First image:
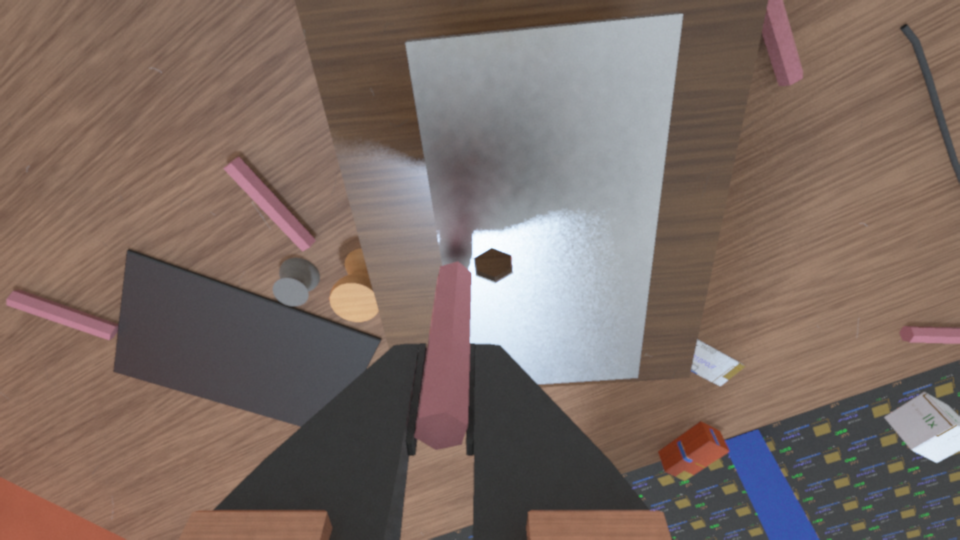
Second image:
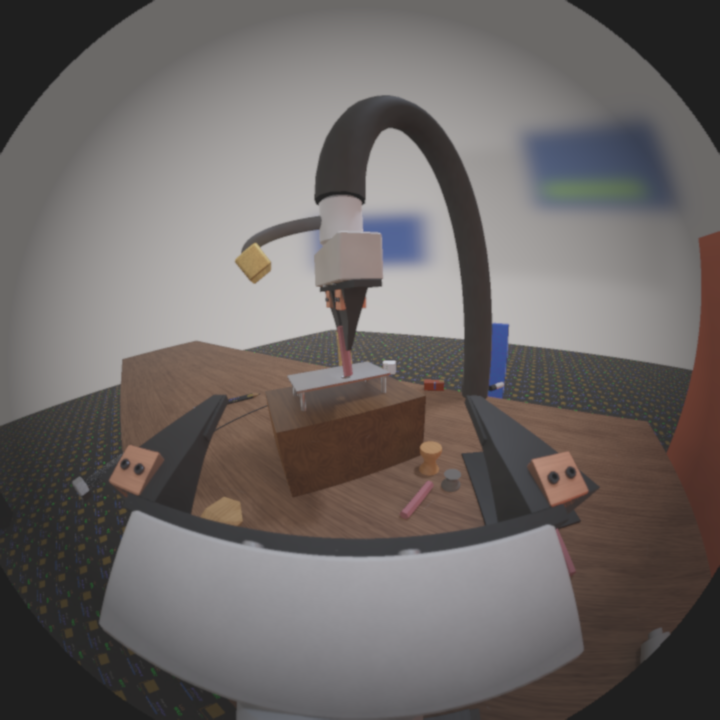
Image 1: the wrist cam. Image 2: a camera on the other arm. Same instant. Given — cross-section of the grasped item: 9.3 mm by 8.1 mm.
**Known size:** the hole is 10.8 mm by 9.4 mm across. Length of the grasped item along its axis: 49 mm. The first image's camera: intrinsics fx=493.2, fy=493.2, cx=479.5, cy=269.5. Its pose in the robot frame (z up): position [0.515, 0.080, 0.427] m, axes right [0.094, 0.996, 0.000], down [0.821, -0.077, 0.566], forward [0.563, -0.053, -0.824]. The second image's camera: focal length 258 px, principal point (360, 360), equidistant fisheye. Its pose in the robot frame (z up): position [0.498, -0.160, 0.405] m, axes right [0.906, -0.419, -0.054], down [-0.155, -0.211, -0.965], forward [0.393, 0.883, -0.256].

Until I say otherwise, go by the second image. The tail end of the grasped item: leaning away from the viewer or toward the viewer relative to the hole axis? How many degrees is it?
Toward, 1.1°

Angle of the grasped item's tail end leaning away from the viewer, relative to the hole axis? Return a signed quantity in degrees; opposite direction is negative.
-1.1

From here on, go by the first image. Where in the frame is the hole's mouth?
(493, 265)

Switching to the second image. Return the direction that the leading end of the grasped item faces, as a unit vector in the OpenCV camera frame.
[0.12, 0.95, 0.28]

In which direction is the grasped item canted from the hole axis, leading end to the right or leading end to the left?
Right

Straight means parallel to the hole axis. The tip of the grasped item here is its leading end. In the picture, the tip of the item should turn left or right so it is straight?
left

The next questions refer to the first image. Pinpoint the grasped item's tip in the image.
(454, 277)

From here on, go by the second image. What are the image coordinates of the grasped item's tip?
(348, 374)

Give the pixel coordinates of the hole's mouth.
(346, 377)

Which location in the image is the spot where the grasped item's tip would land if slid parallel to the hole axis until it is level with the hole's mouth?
(348, 379)

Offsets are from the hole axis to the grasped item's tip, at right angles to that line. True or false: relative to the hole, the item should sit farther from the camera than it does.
True

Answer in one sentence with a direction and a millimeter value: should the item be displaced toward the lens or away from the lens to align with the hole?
It should be displaced 9.6 mm away from the lens.

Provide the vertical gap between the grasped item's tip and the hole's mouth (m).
0.0052 m

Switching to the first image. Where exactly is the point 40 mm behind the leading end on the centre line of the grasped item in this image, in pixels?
(444, 393)

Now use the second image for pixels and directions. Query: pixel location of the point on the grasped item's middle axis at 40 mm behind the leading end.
(343, 335)

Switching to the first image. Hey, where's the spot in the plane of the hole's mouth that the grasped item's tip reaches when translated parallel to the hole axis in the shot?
(455, 265)

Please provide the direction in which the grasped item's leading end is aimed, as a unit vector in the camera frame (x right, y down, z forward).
[0.00, -0.51, 0.86]

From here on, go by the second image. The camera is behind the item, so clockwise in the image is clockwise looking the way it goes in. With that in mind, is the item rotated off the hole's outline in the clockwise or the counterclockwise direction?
It's rotated off in the clockwise direction.

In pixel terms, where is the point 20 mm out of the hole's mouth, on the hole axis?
(344, 358)

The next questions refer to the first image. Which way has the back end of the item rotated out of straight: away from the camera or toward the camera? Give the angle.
Toward the camera, 3.8°

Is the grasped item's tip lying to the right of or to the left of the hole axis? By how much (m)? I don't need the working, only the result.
Left, 0.0099 m

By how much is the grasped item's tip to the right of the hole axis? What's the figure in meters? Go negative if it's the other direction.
-0.0099
